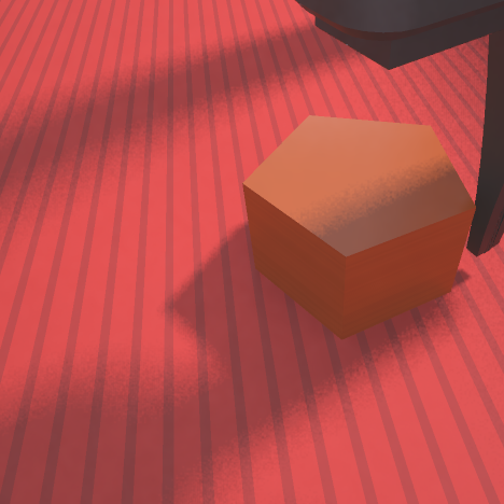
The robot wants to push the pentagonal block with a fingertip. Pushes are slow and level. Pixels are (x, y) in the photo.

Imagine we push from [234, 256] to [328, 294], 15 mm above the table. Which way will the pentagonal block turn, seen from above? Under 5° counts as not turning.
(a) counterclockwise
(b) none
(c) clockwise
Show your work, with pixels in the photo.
In the photo, it goes mostly right.
The center of mass is at [357, 217]. Projected to the push's height, it's at [356, 230].
The push's line passes below the center of mass.
Pushing right, below the center of mass, turns it counterclockwise.
Answer: a
